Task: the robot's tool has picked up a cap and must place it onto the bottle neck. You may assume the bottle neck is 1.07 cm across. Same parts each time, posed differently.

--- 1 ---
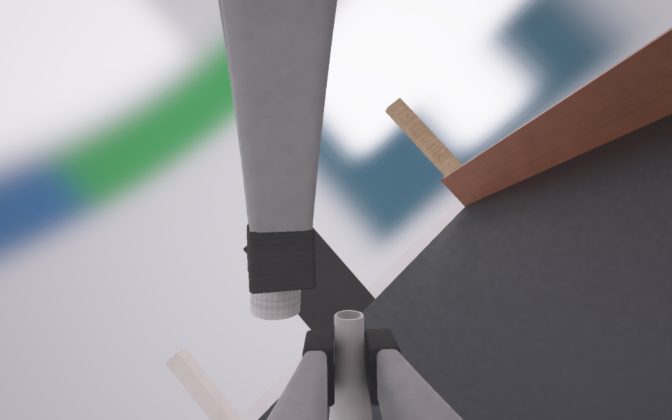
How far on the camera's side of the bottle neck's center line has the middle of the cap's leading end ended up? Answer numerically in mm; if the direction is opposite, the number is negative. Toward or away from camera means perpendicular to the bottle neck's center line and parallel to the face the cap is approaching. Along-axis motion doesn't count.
7.2
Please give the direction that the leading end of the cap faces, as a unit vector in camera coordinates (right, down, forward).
[-0.04, 1.00, 0.07]

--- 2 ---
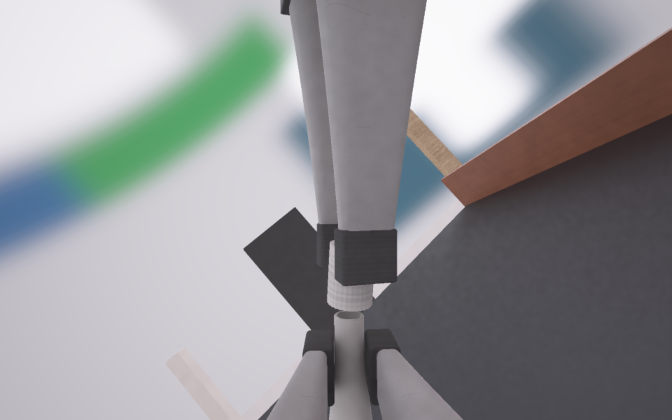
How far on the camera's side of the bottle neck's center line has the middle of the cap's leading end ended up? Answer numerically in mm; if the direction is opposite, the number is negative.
-1.5
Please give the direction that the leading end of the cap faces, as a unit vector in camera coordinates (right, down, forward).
[-0.05, 0.99, 0.10]

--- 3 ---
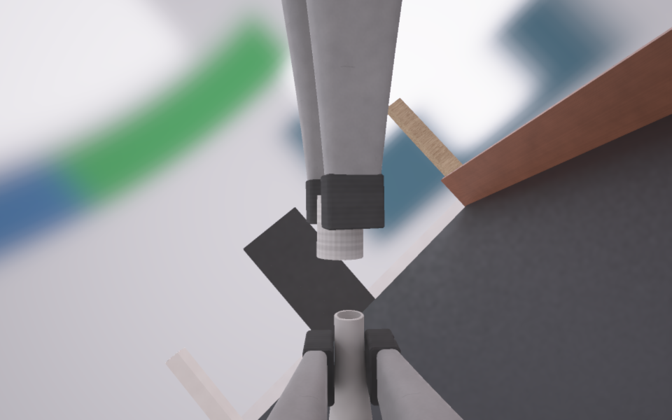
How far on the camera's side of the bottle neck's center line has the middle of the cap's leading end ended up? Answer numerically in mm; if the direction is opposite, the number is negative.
1.7
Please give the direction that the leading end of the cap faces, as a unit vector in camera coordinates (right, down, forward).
[-0.01, 1.00, -0.02]

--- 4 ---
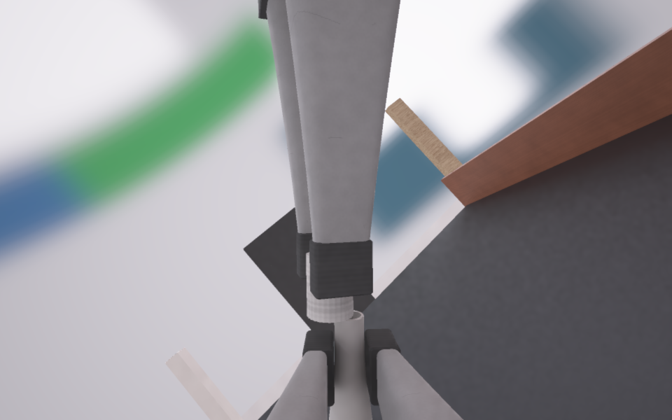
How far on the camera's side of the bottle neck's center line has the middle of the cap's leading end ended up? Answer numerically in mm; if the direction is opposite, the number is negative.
2.0
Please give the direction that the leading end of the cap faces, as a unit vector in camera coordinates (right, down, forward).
[0.01, 1.00, 0.01]
